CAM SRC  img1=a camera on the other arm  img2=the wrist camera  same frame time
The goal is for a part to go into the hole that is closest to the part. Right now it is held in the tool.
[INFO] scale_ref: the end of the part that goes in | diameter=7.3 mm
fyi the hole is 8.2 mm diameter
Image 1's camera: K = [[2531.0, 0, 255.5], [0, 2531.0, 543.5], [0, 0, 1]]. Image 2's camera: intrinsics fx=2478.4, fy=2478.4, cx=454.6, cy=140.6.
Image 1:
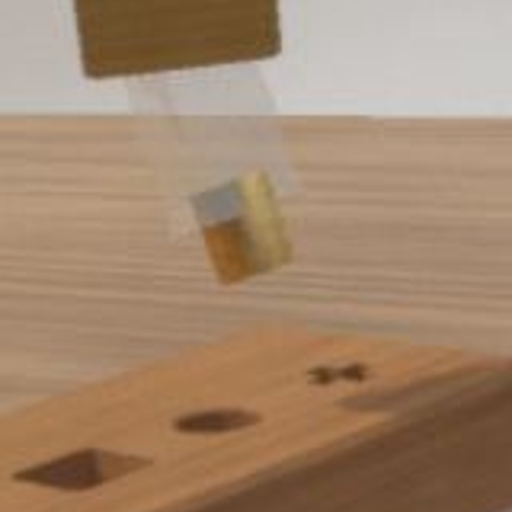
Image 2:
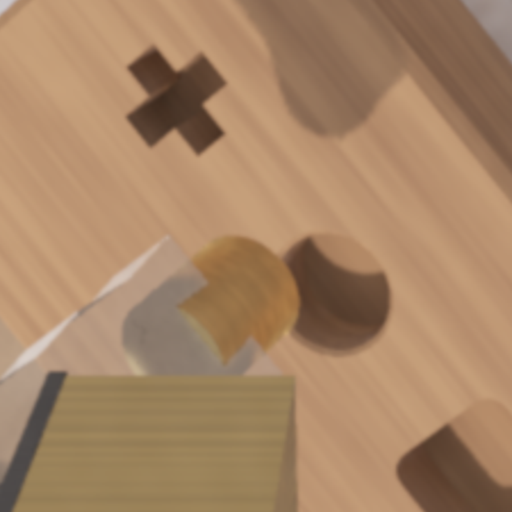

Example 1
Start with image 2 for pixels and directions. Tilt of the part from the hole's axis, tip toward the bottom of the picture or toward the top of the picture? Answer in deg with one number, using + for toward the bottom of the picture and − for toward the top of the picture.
-12
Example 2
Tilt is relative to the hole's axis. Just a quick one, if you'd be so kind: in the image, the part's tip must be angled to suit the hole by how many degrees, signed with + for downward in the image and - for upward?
+12°
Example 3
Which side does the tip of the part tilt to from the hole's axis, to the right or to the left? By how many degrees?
Right, 11°
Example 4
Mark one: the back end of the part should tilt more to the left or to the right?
right
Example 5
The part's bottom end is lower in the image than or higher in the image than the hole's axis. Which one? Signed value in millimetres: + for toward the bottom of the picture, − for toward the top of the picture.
-4.9
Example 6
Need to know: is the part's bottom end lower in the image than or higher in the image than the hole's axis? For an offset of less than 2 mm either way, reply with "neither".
Higher
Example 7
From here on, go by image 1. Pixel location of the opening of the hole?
(218, 419)
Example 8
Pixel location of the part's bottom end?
(258, 273)
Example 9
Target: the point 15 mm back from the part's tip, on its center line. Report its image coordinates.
(203, 110)
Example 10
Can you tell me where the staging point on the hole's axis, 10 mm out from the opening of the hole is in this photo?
(206, 311)
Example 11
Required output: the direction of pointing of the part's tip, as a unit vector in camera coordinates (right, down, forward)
[0.32, 0.94, 0.14]
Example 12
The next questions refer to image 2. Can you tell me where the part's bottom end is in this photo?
(250, 285)
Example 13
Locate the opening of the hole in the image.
(330, 293)
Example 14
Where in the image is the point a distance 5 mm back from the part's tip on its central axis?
(204, 326)
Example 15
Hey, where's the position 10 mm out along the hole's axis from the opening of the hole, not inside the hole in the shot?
(272, 345)
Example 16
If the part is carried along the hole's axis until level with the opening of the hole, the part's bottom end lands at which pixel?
(327, 222)
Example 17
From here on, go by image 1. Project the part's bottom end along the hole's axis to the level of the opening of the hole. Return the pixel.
(273, 412)
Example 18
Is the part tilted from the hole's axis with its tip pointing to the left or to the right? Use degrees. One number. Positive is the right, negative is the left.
13
